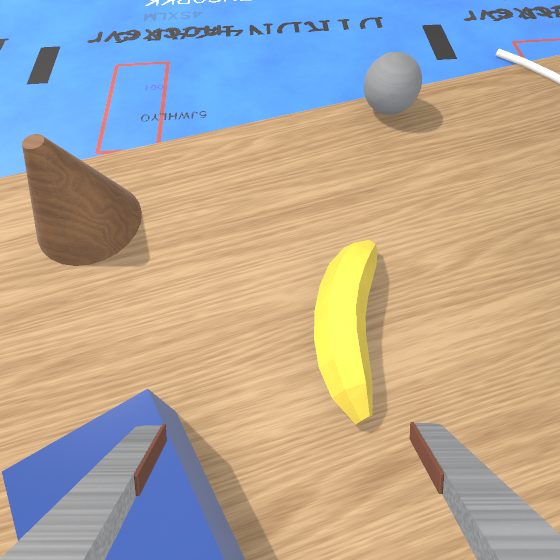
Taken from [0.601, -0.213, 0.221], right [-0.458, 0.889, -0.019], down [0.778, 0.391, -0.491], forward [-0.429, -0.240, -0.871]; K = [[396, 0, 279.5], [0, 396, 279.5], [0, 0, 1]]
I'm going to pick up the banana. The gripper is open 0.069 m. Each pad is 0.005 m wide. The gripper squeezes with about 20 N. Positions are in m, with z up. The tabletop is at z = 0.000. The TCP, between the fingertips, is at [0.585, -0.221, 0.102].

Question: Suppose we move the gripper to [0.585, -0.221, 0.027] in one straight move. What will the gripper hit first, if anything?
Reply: The block

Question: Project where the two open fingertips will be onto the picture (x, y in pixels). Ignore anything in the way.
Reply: [211, 458] and [365, 457]

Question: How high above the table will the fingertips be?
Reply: 0.027 m

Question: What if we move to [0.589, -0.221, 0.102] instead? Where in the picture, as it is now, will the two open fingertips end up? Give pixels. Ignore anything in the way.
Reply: [158, 445] and [405, 443]

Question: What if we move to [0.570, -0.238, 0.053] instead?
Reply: [185, 397] and [350, 396]
